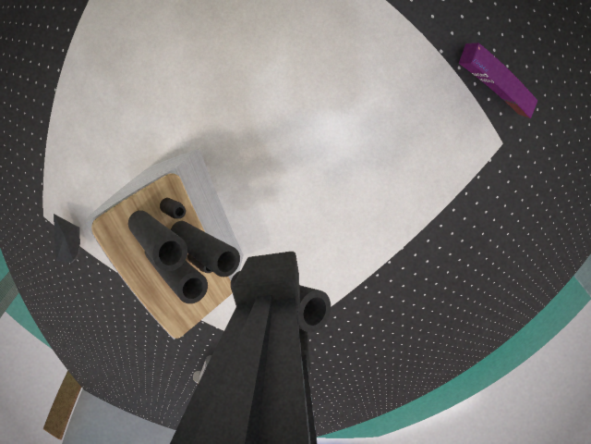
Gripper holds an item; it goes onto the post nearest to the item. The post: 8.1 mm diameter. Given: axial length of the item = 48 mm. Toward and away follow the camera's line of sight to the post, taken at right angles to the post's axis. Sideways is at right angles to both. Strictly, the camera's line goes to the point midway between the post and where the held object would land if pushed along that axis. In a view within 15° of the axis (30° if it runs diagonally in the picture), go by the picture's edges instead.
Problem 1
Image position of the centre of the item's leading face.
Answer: (243, 284)
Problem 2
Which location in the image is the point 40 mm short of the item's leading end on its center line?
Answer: (298, 305)
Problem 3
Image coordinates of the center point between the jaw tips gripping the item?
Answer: (278, 296)
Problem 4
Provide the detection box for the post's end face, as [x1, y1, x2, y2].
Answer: [203, 261, 214, 273]
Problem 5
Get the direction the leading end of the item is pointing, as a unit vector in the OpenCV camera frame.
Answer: [-0.59, 0.04, 0.80]
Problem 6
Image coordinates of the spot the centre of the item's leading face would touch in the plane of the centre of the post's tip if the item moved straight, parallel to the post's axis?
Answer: (215, 265)
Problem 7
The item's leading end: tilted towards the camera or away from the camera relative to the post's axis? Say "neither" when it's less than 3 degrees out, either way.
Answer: away
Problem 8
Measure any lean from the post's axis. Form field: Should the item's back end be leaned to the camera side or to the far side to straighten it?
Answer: The back end should be leaned 17° to the far side.
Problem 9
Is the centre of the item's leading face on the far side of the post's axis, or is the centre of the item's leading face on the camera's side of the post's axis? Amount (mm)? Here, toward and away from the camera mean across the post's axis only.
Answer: far side, 2 mm
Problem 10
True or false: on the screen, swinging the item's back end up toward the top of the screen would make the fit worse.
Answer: True
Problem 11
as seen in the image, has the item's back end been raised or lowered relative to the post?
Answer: it's been raised.
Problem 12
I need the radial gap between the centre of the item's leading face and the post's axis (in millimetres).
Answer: 4 mm
